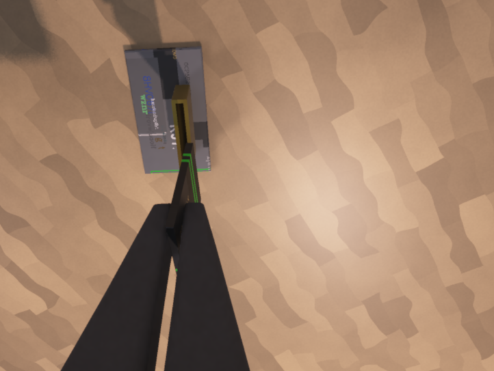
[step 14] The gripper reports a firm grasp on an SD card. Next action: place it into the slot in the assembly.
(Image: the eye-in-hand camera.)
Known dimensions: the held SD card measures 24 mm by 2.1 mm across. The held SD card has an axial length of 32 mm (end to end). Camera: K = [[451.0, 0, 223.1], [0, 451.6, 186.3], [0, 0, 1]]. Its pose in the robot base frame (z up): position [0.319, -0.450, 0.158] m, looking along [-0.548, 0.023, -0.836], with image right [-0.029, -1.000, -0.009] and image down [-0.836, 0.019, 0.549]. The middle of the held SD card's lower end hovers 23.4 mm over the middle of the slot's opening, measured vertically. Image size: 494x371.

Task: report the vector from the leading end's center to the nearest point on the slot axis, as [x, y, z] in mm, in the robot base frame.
[0.7, 5.4, 0.0]

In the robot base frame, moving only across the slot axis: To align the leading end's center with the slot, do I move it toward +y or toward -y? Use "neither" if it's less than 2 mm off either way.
+y

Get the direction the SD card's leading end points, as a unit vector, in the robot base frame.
[0.20, -0.10, -0.97]

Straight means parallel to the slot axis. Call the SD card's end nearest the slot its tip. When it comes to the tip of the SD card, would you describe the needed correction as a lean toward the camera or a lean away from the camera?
Away

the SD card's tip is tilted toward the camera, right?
yes

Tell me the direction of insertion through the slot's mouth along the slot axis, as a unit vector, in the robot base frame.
[0.00, 0.00, -1.00]

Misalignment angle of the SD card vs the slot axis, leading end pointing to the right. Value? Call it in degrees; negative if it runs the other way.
+3

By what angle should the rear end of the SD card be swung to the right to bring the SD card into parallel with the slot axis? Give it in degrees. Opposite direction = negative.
+3

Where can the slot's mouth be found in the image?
(183, 136)

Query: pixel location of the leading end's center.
(194, 172)

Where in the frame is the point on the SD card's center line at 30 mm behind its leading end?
(177, 251)

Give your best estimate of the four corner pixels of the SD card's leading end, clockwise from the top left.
(186, 142), (193, 142), (201, 199), (194, 199)

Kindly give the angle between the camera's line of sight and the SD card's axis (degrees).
44°

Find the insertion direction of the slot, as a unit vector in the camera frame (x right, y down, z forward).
[0.01, -0.55, 0.84]

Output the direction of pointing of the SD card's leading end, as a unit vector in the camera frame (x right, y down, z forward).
[0.10, -0.71, 0.70]

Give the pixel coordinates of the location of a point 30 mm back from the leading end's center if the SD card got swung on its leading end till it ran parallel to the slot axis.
(186, 234)

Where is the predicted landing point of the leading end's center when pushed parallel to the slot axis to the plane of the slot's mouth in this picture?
(198, 137)
